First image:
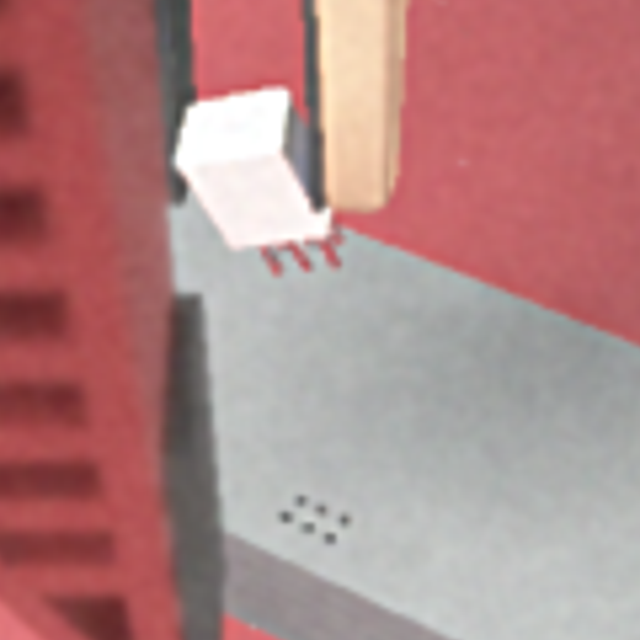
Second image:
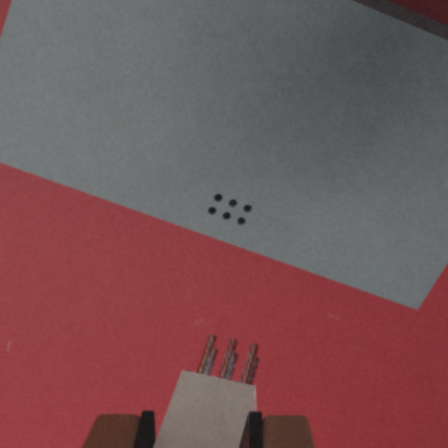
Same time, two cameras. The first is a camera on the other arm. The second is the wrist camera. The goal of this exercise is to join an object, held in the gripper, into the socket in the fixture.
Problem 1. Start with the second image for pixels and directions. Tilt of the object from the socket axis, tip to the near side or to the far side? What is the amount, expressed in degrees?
Near side, 14°
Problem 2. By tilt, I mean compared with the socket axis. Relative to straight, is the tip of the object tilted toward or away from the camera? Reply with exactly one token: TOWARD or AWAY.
TOWARD
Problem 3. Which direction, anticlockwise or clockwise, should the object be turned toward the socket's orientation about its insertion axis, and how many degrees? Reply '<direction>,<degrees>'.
clockwise,24
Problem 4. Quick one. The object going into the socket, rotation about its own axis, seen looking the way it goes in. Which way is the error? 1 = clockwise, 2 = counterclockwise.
2
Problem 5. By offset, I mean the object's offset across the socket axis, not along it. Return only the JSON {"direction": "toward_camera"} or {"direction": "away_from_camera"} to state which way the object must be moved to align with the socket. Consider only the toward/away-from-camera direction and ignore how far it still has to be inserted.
{"direction": "away_from_camera"}
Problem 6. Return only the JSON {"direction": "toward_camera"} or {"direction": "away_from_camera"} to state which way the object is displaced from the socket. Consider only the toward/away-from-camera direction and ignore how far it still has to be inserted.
{"direction": "toward_camera"}
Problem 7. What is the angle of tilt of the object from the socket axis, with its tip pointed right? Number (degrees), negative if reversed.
17
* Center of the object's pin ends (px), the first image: [308, 255]
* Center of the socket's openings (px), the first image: [315, 517]
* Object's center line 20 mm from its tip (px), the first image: [246, 151]
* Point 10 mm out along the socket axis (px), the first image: [313, 467]
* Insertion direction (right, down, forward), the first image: [0.01, 0.65, 0.76]
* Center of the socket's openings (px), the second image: [230, 209]
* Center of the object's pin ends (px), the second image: [234, 348]
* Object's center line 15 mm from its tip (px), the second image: [207, 432]
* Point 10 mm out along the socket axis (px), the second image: [230, 234]
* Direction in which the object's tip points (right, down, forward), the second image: [0.28, -0.59, 0.76]
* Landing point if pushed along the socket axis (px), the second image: [230, 205]
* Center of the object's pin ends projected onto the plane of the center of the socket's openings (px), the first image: [317, 511]
